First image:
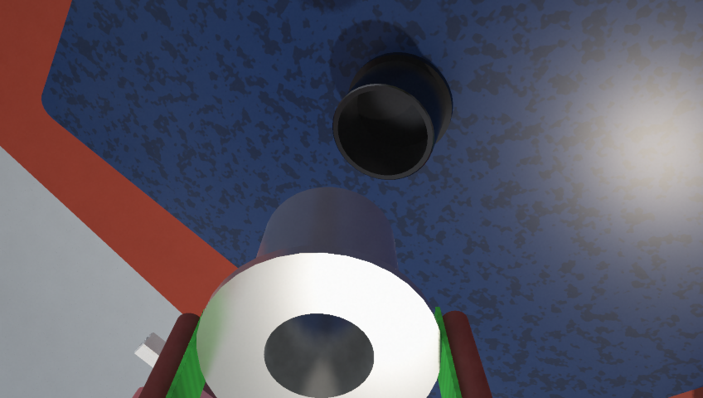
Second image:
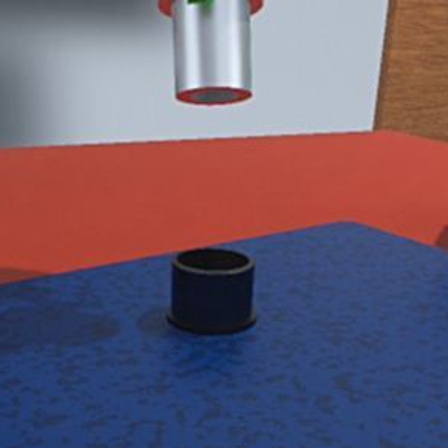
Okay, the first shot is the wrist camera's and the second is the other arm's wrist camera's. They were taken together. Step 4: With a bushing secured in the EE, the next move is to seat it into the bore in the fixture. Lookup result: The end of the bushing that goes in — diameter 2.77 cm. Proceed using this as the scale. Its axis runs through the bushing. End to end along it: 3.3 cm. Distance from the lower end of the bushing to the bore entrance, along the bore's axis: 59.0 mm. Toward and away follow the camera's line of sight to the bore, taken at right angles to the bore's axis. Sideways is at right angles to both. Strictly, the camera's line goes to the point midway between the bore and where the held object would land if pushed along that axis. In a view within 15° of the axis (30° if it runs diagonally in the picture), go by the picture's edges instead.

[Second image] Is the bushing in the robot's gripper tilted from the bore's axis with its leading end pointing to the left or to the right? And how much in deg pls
4° right
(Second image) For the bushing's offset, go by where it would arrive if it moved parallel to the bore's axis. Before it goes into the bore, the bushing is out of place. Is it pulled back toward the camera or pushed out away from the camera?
Pushed out
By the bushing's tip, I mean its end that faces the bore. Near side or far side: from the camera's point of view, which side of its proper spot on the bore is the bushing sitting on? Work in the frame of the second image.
Far side
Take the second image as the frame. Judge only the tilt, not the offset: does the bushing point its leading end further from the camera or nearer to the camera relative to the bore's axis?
nearer
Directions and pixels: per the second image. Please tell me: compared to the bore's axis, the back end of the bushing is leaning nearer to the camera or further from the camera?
further
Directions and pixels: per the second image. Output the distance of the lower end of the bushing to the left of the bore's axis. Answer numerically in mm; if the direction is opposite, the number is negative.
1.4
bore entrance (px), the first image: (381, 135)
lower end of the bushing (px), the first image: (329, 246)
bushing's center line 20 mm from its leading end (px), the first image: (323, 305)
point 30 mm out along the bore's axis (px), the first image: (351, 184)
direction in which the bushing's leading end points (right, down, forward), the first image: [0.01, -0.43, 0.90]
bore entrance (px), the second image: (213, 259)
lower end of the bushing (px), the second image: (213, 96)
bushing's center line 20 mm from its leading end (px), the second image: (211, 37)
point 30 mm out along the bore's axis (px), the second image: (215, 181)
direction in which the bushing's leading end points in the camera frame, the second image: [0.03, 0.99, 0.14]
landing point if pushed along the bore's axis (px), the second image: (209, 255)
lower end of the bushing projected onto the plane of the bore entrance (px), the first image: (395, 129)
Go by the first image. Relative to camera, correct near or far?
Far
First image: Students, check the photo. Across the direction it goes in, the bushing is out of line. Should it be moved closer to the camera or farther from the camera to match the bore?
Farther
